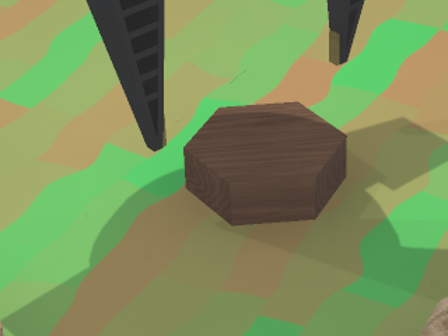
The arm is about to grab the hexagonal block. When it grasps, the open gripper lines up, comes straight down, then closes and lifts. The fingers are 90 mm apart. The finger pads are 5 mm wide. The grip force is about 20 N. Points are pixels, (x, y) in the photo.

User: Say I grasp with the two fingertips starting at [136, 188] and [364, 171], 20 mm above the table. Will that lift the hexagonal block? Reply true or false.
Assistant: false
